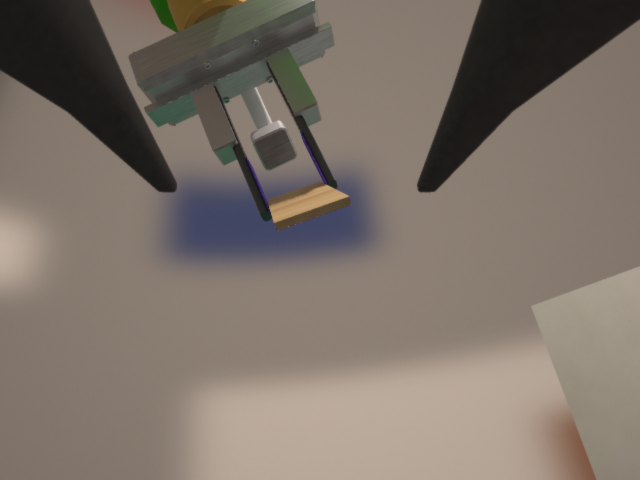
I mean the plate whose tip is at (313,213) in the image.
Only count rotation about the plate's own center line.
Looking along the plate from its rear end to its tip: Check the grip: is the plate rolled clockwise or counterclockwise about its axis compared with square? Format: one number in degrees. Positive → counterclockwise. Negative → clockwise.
+6
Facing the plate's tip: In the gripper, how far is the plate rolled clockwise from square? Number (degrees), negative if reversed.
+6
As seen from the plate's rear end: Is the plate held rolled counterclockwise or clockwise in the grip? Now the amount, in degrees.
Counterclockwise, 6°
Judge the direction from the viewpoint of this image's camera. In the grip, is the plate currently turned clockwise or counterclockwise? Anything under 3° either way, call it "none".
Clockwise
